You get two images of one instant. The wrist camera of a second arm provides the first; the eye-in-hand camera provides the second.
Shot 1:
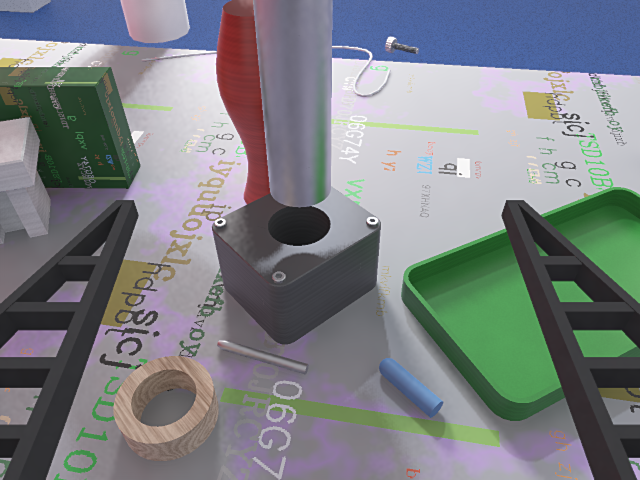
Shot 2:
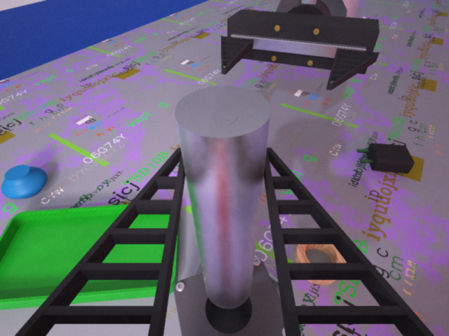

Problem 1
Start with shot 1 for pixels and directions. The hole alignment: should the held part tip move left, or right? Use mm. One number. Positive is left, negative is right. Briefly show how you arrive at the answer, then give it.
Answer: Bottom at (300, 188), hole at (299, 224)
Gap along the axis ≈ 26.1 mm
Pushed straight in, it lands at (302, 229)
Its miss has a component of 3.3 px right
Scale that way ≈ 1.98 px/mm
Offset = 3.3 / 1.98 = 1.7 mm
So: 1.7
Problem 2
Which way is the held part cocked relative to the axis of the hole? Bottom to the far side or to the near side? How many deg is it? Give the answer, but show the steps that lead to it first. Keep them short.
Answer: If it were straight, the held part would be seen about 53° from end-on
It's seen about 53° from end-on
Its tail end leans 53 - 53 = 0°
So: 0°
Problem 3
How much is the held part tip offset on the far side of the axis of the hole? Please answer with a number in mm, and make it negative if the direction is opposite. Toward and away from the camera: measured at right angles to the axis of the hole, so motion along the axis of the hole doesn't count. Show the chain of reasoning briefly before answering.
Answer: Shot 1: bottom at (300, 188), hole at (299, 224)
Shot 2: bottom at (228, 284), hole at (228, 307)
Let g be the gap along the axis, d the offset away from shot 1's camera, and s the offset to the right in shot 1
s ≈ 1.6 mm
In shot 1 it looks 17.0 mm out along the axis: 0.76 g + 0.65 d = 17.0
In shot 2 it looks 12.7 mm out along the axis: 0.31 g - 0.9 d + 0.29 s = 12.7
Solving: g = 26.3 mm, d = -4.6 mm
So: -4.6
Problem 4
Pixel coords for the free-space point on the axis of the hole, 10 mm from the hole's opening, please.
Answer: (298, 209)
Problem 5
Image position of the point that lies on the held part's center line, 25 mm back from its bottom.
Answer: (298, 142)
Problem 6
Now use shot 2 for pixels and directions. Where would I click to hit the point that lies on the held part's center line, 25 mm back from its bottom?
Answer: (227, 266)
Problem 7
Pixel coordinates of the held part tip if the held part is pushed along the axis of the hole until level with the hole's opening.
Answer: (228, 300)
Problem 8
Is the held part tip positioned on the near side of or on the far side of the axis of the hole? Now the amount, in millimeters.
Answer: 4.7 mm to the far side
